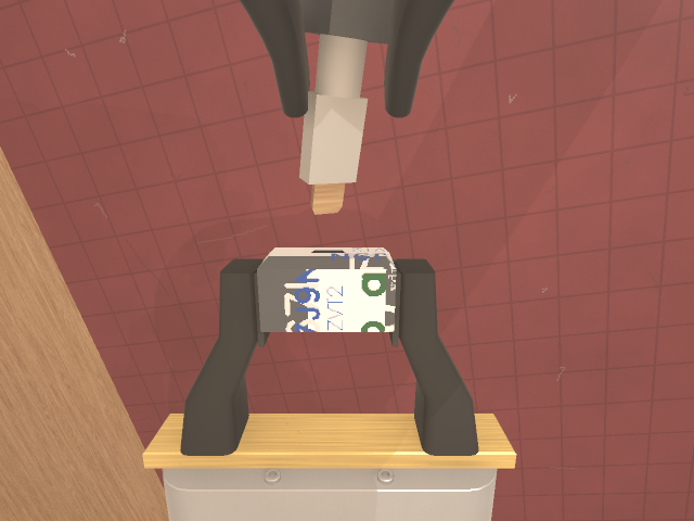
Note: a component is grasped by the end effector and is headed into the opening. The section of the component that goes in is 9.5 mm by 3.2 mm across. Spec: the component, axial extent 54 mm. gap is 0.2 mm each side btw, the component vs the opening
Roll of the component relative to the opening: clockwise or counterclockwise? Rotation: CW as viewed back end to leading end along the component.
counterclockwise

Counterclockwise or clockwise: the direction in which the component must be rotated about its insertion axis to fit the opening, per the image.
clockwise

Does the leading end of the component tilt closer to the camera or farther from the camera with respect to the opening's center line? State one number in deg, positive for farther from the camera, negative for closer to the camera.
+13

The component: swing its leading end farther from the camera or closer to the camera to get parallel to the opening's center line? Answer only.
closer

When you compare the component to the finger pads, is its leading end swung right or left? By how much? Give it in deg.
left, 7 degrees
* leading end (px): [324, 212]
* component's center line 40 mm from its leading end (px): [341, 57]
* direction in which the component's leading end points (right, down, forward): [-0.13, 0.88, 0.46]
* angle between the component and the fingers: 44 degrees
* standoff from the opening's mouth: 10.9 mm
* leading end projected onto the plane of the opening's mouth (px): [324, 249]
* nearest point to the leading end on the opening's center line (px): [327, 213]
